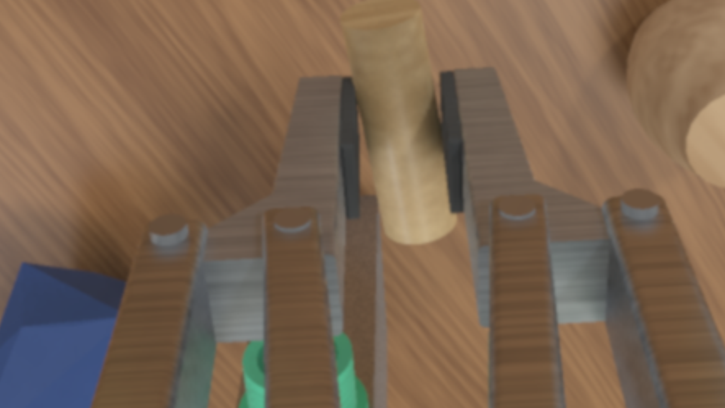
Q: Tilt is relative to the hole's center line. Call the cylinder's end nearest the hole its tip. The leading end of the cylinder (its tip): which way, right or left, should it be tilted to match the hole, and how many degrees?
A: Left, 7°
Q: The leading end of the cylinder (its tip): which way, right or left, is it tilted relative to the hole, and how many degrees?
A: Right, 7°
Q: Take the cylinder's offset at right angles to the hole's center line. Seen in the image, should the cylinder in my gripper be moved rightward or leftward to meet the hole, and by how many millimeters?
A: Leftward, 22.4 mm
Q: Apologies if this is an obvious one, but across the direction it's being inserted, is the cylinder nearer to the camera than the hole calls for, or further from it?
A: further
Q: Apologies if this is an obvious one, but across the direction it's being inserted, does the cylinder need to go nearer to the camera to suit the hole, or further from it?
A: nearer
